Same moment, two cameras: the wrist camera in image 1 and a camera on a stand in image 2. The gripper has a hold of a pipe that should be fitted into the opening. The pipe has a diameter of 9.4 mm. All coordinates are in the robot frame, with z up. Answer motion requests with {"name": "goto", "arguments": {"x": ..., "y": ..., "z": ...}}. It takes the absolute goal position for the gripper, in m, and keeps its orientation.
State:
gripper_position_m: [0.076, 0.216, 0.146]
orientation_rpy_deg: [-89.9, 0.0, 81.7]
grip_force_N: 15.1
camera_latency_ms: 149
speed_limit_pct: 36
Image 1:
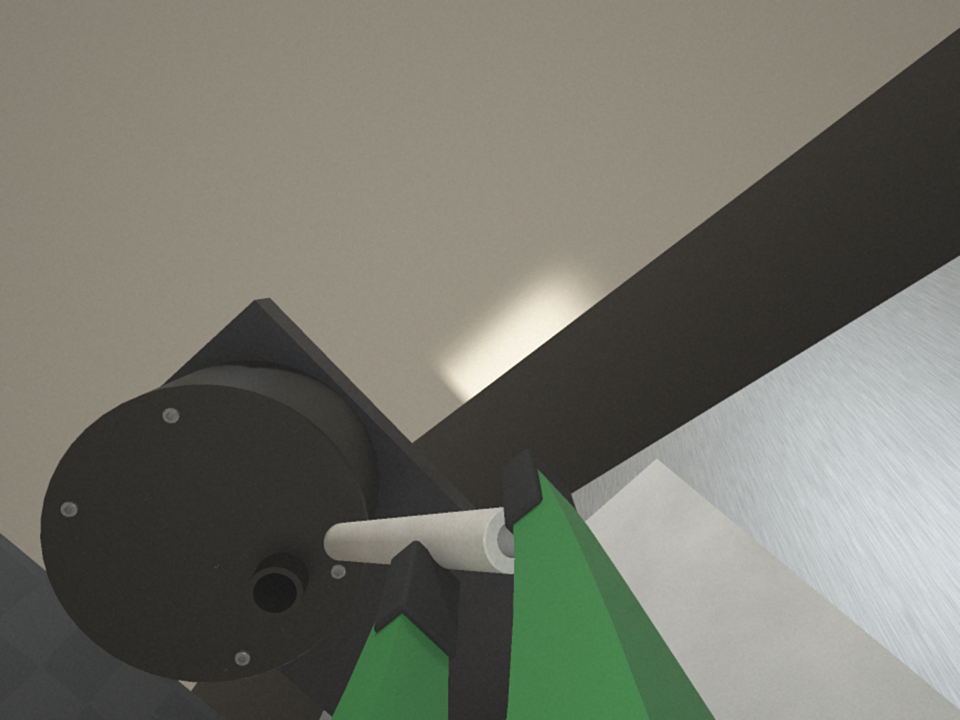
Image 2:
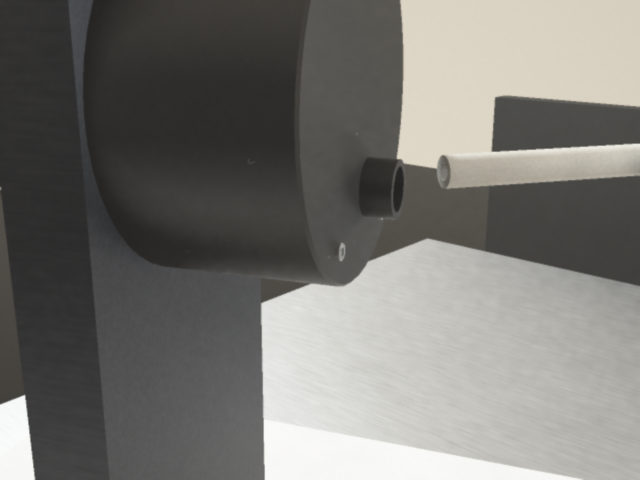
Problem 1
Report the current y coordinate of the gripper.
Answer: 0.216 m
